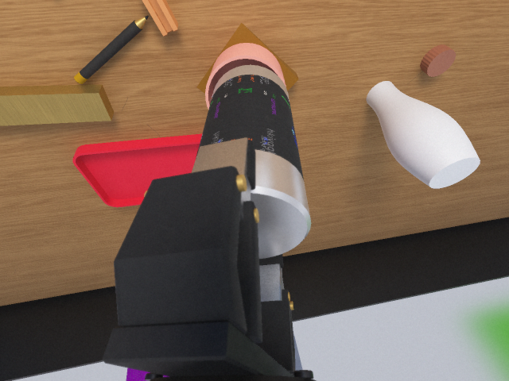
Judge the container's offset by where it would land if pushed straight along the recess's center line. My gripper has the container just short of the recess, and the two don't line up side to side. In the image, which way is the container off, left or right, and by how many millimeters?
Right, 3.6 mm
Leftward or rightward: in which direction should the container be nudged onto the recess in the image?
Leftward
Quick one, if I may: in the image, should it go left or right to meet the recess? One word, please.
left
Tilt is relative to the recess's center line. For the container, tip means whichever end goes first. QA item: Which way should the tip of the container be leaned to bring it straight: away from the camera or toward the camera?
The tip should be leaned 4.7° away from the camera.
